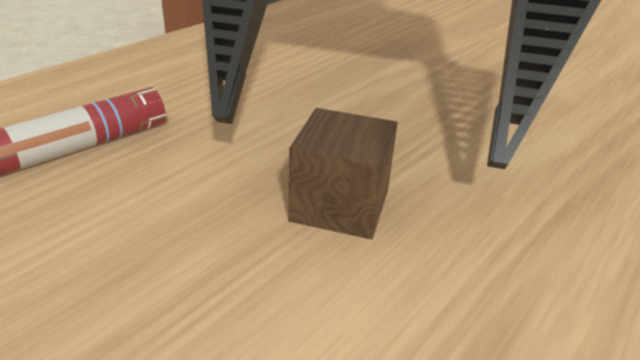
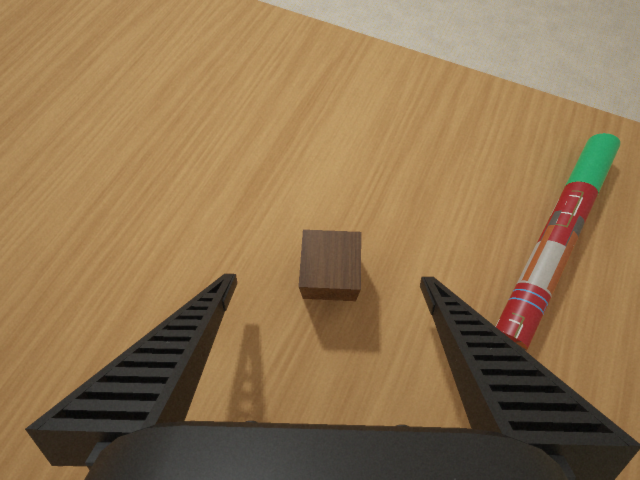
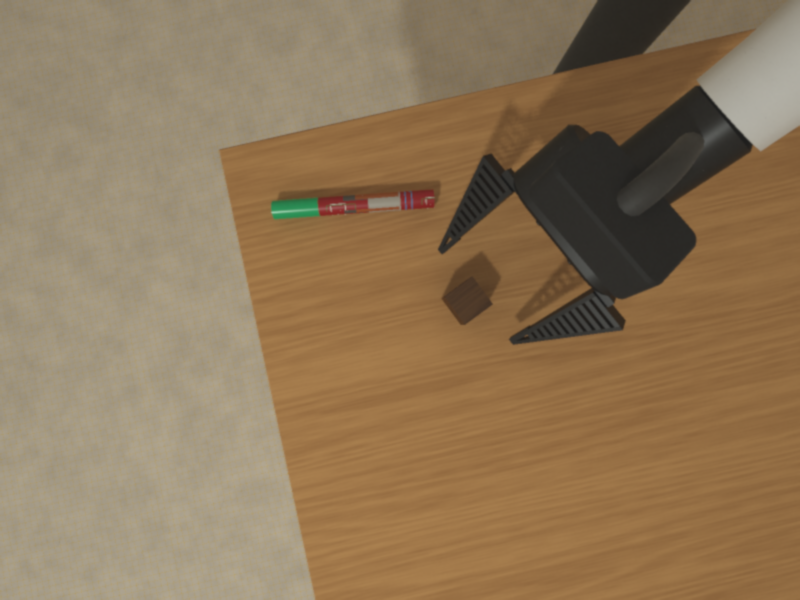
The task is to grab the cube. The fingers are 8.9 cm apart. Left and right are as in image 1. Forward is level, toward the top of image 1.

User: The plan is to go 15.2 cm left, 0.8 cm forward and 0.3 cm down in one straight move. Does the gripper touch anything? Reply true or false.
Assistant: true
